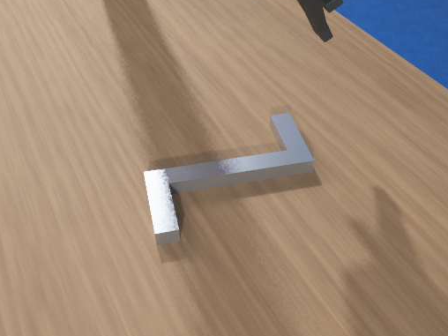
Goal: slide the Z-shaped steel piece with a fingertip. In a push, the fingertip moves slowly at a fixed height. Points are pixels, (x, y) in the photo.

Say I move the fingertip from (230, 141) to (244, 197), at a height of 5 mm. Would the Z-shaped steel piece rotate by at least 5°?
Yes
